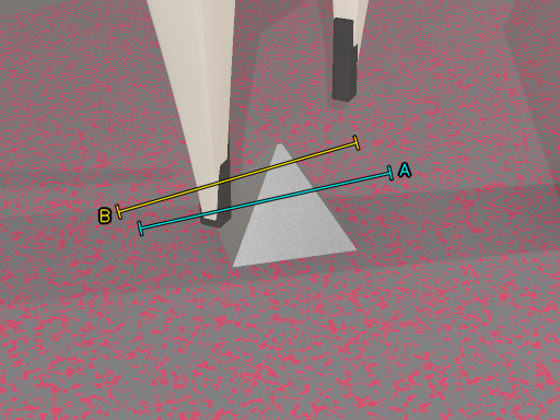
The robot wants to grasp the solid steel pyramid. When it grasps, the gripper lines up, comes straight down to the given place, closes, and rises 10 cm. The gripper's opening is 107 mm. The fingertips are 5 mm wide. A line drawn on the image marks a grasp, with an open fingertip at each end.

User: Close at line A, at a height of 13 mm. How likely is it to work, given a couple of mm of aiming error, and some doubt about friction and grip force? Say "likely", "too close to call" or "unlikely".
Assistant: unlikely
